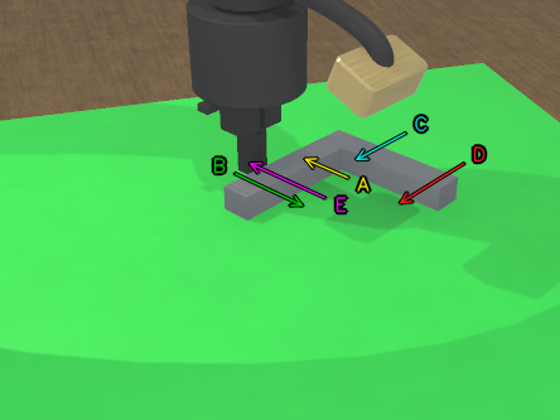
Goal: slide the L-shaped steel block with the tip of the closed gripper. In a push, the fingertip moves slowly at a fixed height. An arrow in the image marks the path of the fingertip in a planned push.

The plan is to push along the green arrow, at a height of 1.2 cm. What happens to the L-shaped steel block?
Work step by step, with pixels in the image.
The push goes from (235, 173) to (301, 205).
In the image, it goes mostly right.
The center of mass is at (339, 172).
The push's line passes below the center of mass.
Pushing right, below the center of mass, turns it counterclockwise.
Answer: It slides, and turns counterclockwise by about 35° (seen from above).
